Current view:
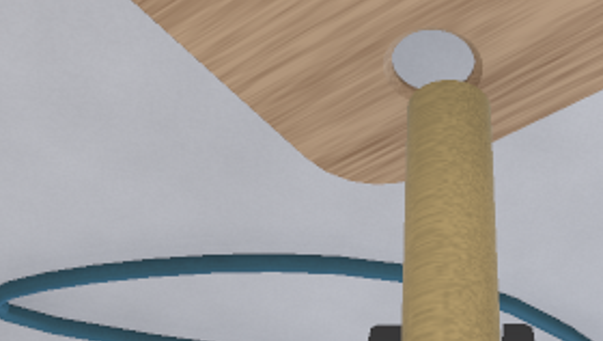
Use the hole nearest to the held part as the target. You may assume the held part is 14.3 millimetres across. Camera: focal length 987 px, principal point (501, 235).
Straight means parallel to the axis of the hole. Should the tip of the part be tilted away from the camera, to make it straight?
Yes
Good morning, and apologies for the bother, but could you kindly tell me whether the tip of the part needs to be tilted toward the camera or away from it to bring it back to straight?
Away
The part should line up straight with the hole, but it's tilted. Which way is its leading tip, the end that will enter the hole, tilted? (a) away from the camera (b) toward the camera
b
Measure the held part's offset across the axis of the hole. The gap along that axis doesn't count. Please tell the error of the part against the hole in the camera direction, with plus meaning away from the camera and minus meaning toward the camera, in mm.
+3.2 mm
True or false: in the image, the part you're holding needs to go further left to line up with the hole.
True
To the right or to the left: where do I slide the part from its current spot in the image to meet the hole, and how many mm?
To the left, 3.0 mm
